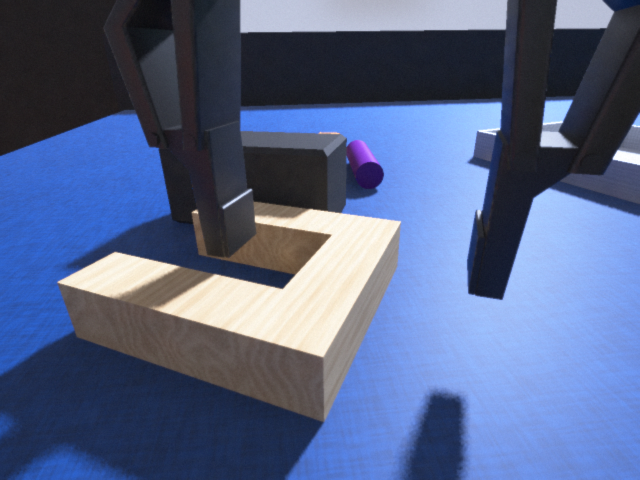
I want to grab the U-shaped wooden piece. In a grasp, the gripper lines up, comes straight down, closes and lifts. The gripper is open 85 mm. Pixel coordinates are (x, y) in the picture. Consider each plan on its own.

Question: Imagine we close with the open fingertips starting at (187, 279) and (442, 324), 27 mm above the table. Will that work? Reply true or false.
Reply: false

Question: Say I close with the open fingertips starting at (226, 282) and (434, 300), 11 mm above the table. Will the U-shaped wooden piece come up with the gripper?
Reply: Yes.

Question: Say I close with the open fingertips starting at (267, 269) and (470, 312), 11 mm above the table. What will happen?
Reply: It's held firmly, and lifts cleanly.

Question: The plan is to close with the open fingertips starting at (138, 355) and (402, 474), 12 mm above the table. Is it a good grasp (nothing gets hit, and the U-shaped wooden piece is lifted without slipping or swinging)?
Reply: No

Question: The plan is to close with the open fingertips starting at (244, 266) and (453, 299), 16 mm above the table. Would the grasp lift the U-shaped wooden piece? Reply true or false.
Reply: true

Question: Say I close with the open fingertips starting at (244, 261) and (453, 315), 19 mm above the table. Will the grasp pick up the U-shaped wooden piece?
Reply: Yes
